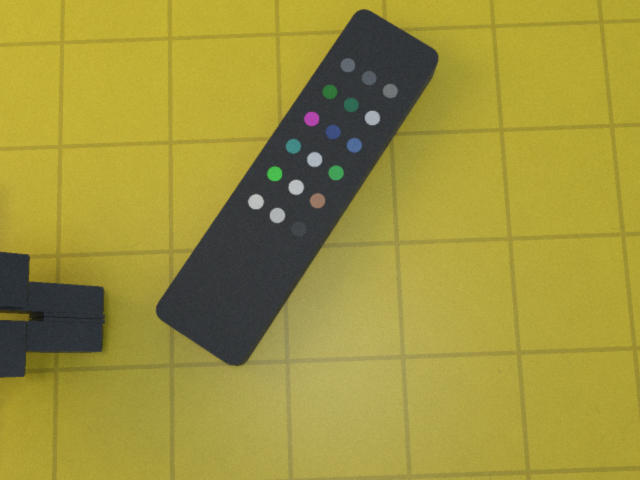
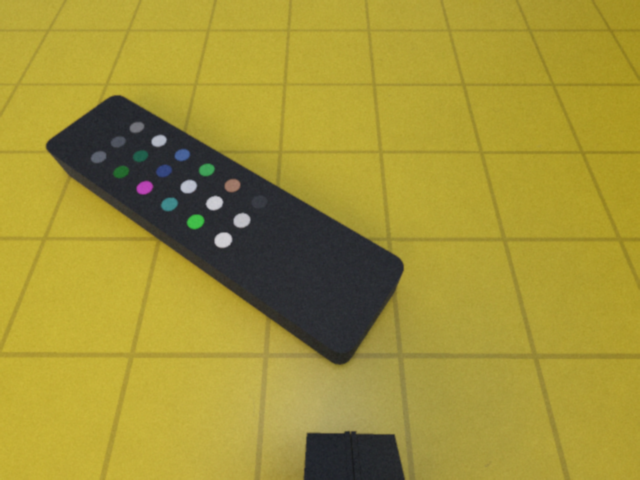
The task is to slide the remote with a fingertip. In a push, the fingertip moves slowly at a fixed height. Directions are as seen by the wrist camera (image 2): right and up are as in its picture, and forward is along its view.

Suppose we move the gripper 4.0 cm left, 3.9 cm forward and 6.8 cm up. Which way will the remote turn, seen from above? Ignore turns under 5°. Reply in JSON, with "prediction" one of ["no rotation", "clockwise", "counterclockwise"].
{"prediction": "counterclockwise"}

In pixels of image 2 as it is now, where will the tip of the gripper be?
(253, 250)

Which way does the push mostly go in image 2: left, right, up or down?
up

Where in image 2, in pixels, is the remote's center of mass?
(213, 211)

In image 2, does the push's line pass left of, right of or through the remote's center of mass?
Right of it

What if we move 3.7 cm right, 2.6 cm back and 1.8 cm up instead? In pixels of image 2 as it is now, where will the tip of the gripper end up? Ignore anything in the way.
(485, 429)

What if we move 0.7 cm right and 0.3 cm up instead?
(370, 438)

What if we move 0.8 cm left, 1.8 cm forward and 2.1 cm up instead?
(326, 371)

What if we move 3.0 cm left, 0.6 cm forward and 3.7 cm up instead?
(265, 337)
